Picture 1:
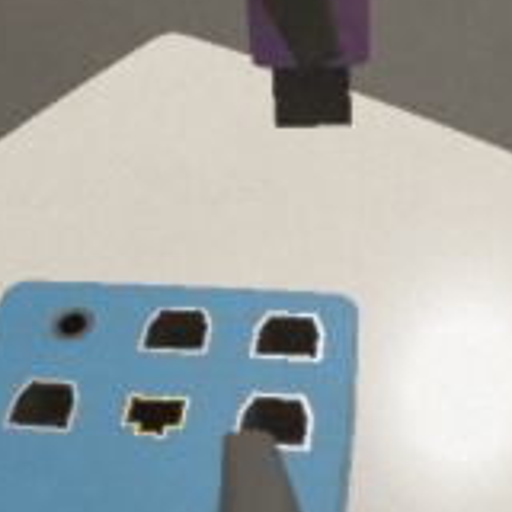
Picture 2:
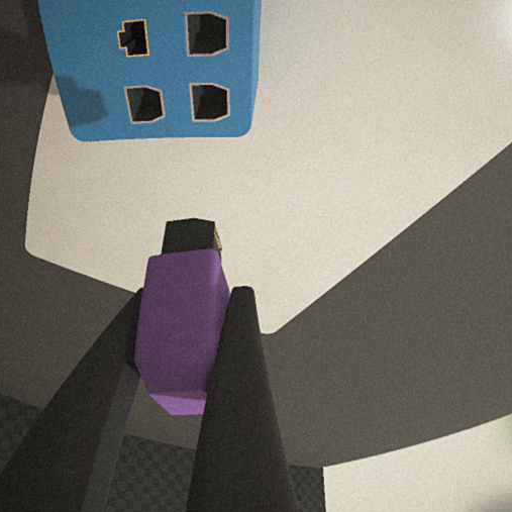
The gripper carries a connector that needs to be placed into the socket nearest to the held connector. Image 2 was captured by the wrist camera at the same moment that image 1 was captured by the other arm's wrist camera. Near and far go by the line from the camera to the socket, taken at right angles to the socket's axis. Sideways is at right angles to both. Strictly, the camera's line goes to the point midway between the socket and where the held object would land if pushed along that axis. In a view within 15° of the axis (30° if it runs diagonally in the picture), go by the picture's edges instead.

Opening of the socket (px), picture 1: (288, 335)
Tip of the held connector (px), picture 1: (312, 111)
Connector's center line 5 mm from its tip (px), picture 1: (311, 88)
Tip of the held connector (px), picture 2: (195, 236)
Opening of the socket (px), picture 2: (210, 102)
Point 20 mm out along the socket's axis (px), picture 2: (200, 132)
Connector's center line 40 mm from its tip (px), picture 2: (186, 386)
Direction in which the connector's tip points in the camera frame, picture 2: [-0.13, -0.79, 0.60]
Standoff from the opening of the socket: 57.7 mm
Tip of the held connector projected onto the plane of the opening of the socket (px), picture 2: (222, 118)
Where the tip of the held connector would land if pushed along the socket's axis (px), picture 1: (320, 323)
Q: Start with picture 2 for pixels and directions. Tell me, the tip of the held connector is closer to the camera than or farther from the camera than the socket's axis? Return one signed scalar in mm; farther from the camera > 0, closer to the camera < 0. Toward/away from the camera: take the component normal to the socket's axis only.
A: 5.3
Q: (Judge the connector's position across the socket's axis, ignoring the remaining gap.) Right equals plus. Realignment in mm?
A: -6.0 mm
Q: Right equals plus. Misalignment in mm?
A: 6.0 mm
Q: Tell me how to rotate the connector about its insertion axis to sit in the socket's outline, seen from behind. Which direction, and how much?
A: Clockwise, 6 degrees
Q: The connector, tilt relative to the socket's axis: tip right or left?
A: Left
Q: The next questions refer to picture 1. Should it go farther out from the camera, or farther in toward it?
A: Farther in toward the camera, 3.2 mm.
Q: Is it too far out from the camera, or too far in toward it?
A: Too far out from the camera, 3.2 mm.
